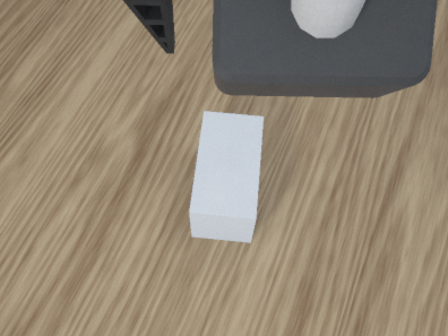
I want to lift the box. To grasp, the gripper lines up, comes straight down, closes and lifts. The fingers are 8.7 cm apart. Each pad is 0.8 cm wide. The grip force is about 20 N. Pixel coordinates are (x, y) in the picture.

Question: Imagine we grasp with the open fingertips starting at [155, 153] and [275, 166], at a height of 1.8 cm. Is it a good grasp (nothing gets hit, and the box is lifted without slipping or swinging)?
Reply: Yes.
